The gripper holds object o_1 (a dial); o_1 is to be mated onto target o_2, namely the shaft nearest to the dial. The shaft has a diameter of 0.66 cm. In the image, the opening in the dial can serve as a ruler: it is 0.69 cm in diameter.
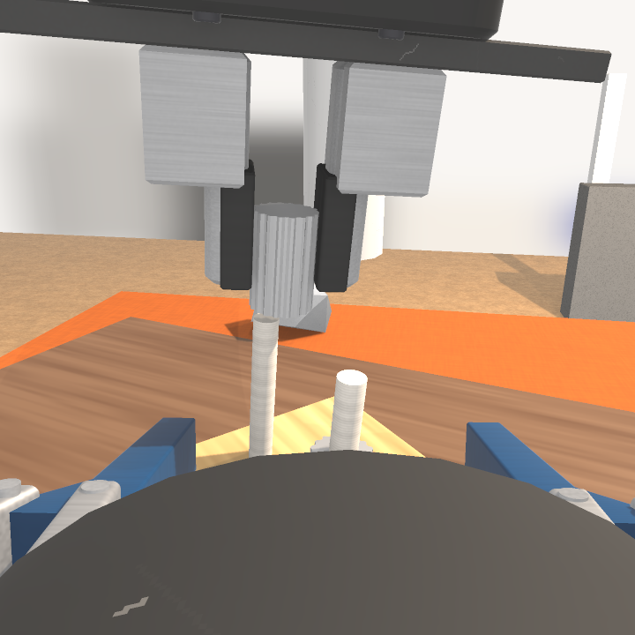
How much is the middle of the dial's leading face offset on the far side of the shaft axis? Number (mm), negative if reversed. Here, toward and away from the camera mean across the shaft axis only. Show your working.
Leading end at (280, 305), shaft at (266, 317)
Gap along the axis ≈ 5.5 mm
Pushed straight on, it lands at (279, 326)
Its miss has a component of 8.2 px towards the camera
Scale that way ≈ 1.68 px/mm
Offset = 8.2 / 1.68 = 4.9 mm
=> -4.9
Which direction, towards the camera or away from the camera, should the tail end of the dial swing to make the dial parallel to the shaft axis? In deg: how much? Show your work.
If it were straight, the dial would be seen about 67° from end-on
It's seen about 68° from end-on
Its tail end leans 68 - 67 = 1° away from the camera, so its leading end points towards the camera
=> towards, 1°
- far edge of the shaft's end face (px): (266, 312)
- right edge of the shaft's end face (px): (279, 318)
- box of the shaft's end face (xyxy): [253, 312, 279, 322]
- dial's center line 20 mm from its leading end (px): (285, 224)
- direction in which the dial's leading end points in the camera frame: [-0.07, 0.92, 0.39]
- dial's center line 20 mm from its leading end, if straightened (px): (285, 225)
